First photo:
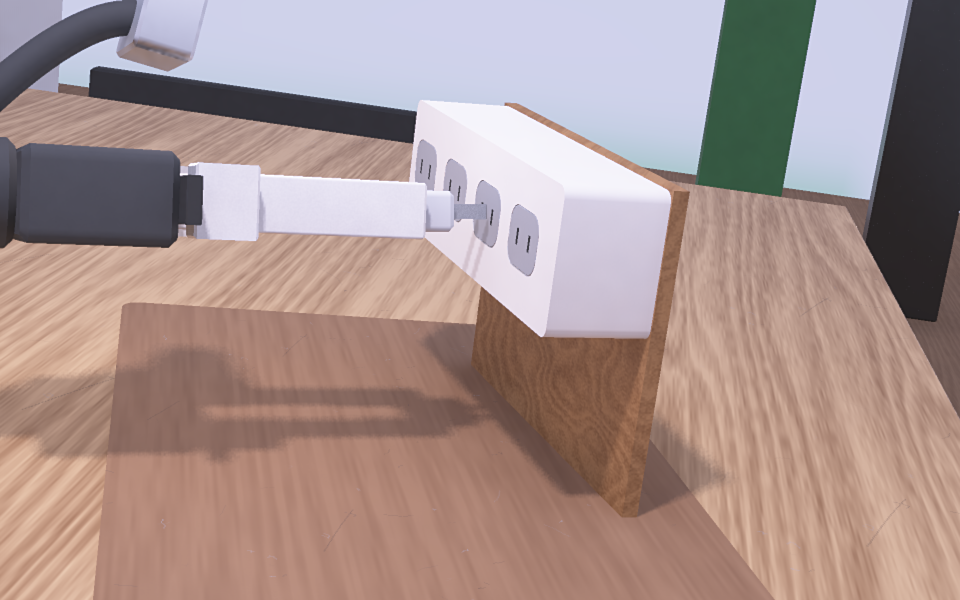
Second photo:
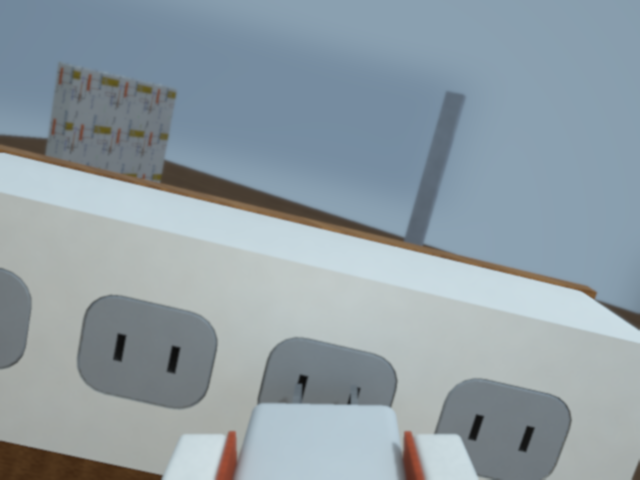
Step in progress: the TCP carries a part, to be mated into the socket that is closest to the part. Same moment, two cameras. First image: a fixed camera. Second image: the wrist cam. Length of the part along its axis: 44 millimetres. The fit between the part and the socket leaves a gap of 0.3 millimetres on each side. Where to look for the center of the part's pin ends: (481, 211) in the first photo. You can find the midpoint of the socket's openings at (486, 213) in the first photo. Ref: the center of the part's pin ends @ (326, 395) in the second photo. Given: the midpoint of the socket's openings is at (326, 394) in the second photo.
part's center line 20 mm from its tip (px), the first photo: (436, 211)
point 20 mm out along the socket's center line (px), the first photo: (441, 211)
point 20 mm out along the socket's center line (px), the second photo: (328, 441)
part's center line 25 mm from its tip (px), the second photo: (322, 463)
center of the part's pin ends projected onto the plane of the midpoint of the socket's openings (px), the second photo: (326, 391)
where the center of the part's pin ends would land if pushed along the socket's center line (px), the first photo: (486, 211)
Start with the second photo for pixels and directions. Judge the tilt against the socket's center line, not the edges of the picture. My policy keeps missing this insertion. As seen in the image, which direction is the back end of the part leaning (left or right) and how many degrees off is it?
Left, 2 degrees
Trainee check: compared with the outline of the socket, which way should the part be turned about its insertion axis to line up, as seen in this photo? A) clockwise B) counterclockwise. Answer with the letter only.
A
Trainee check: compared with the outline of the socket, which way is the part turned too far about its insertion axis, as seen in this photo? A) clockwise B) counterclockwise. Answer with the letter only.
B
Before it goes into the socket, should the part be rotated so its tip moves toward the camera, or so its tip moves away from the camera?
It should be rotated so its tip moves away from the camera.
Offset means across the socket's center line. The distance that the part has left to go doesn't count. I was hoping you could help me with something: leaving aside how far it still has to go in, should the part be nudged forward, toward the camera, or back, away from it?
back
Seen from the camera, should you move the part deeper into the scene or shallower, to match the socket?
Deeper
